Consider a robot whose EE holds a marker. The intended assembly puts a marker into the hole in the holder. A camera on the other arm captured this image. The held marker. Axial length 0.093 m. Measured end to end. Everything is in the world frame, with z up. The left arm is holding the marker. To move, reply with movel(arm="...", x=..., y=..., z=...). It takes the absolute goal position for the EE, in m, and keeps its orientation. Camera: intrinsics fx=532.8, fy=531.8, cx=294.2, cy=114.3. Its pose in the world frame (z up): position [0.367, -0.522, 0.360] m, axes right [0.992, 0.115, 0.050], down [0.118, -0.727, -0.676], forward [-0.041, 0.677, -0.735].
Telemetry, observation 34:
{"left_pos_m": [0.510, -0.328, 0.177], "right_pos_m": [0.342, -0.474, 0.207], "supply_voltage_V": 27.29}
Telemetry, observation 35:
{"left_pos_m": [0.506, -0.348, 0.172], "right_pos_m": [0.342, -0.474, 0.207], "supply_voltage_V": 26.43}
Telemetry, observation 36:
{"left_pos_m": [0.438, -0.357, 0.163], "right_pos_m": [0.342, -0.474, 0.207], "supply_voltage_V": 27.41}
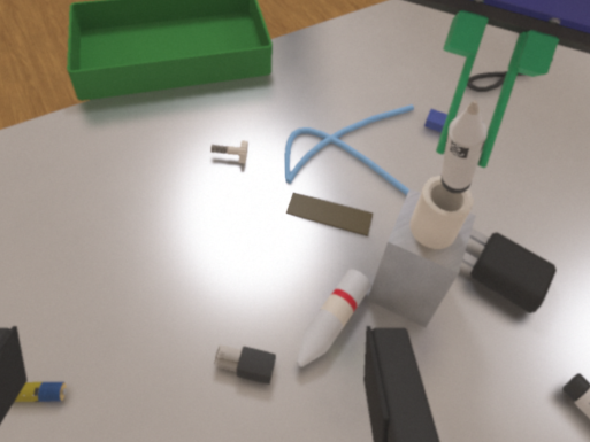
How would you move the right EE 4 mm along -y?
movel(arm="right", x=0.342, y=-0.478, z=0.207)
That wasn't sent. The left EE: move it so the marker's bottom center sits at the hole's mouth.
movel(arm="left", x=0.438, y=-0.357, z=0.148)
